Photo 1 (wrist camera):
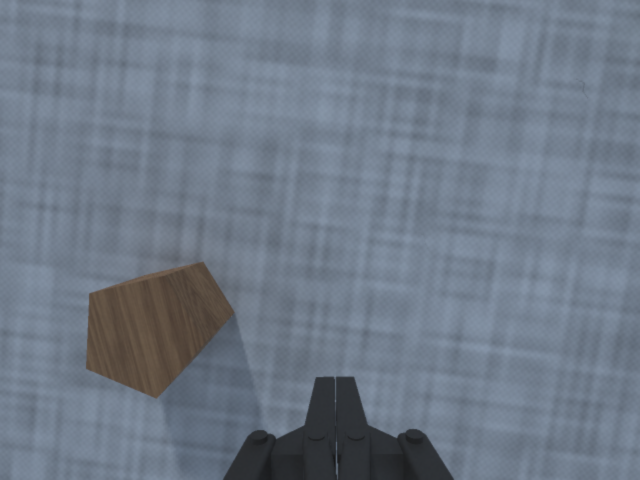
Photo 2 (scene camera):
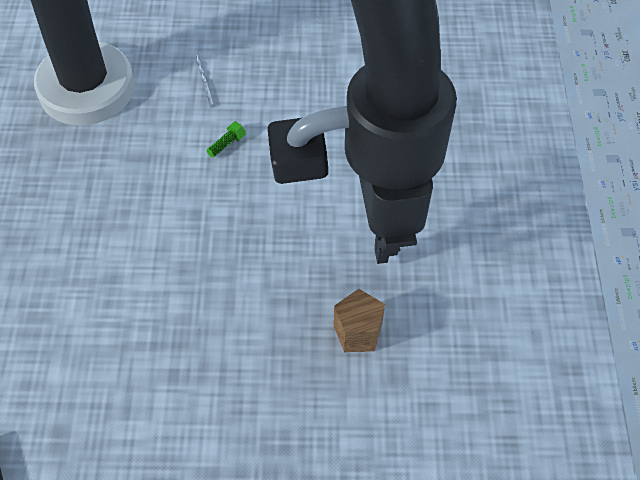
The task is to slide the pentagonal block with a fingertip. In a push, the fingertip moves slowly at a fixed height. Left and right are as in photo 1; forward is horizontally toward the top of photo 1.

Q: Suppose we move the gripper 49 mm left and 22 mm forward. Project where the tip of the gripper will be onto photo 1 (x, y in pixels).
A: [202, 329]

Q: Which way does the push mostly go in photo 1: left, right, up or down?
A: left

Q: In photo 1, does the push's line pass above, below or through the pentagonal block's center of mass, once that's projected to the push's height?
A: Through it

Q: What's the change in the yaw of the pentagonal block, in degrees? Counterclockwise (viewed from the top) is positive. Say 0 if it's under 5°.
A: 0
